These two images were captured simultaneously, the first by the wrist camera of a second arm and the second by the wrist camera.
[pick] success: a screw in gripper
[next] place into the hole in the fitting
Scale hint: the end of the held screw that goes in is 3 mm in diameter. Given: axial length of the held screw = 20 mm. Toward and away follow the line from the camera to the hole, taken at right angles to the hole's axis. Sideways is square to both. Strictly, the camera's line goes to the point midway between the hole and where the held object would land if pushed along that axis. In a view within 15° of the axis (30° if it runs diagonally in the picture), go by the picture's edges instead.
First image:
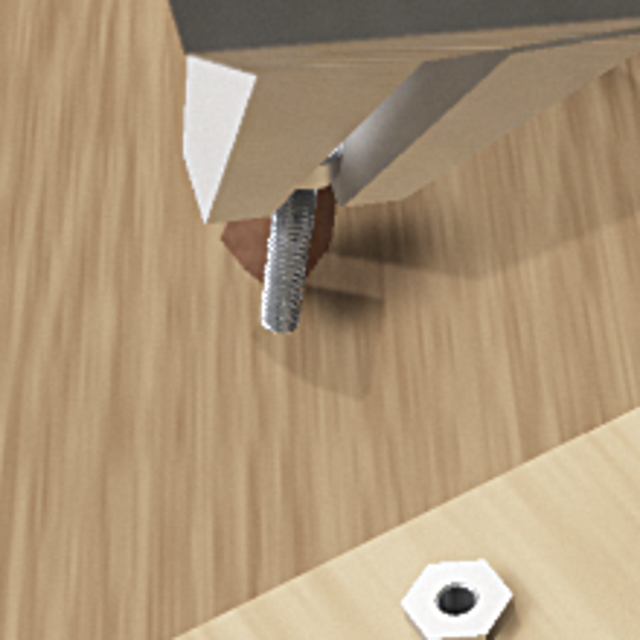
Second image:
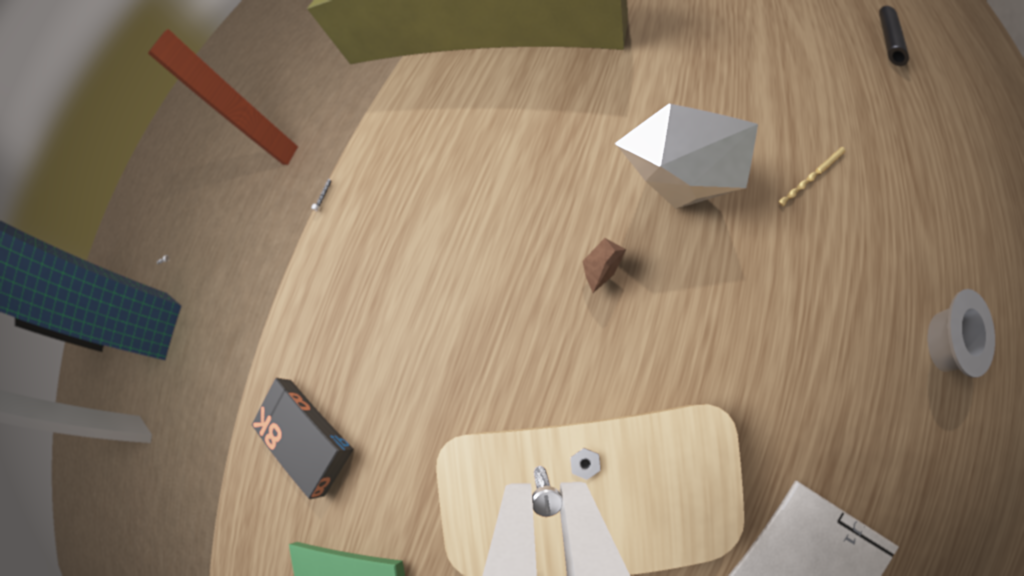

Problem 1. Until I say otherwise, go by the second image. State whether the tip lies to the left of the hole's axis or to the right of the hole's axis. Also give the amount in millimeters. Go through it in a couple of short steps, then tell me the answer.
Tip at [539, 471], hole at [585, 464]
Gap along the axis ≈ 37.1 mm
Pushed straight in, it lands at [560, 453]
Its miss has a component of 25.1 px to the left
Scale that way ≈ 3.13 px/mm
Offset = 25.1 / 3.13 = 8.0 mm
Final answer: 8.0 mm left

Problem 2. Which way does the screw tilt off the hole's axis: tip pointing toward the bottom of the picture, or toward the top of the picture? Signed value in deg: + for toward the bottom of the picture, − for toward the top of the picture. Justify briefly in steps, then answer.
Tip at [539, 471]
10 mm back along its center line: [543, 486]
If it were straight, that would be at [531, 479]
The difference has a component of 7.4 px toward the bottom of the picture
At about 4.62 px/mm, that's 7.4 / 4.62 = 1.6 mm
Its back end leans asin(1.6 / 10) = 9° that way, so its tip points toward the top of the picture
Final answer: -9

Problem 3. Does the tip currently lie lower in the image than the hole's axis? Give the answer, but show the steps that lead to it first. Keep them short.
Tip at [539, 471], hole at [585, 464]
Gap along the axis ≈ 37.1 mm
Pushed straight in, it lands at [560, 453]
Its miss has a component of 11.4 px toward the top of the picture
Scale that way ≈ 3.03 px/mm
Offset = 11.4 / 3.03 = 3.8 mm
Final answer: No

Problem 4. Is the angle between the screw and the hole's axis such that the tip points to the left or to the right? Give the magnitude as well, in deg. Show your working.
Tip at [539, 471]
10 mm back along its center line: [543, 486]
If it were straight, that would be at [531, 479]
The difference has a component of 11.5 px to the right
At about 4.83 px/mm, that's 11.5 / 4.83 = 2.4 mm
Its back end leans asin(2.4 / 10) = 14° that way, so its tip points to the left
Final answer: 14° left
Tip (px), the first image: [279, 320]
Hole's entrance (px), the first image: [456, 598]
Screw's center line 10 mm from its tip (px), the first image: [291, 231]
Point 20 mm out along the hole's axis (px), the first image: [425, 458]
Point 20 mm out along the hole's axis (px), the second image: [580, 474]
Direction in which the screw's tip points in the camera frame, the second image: [0.00, 0.14, 0.99]
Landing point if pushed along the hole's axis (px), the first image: [362, 605]
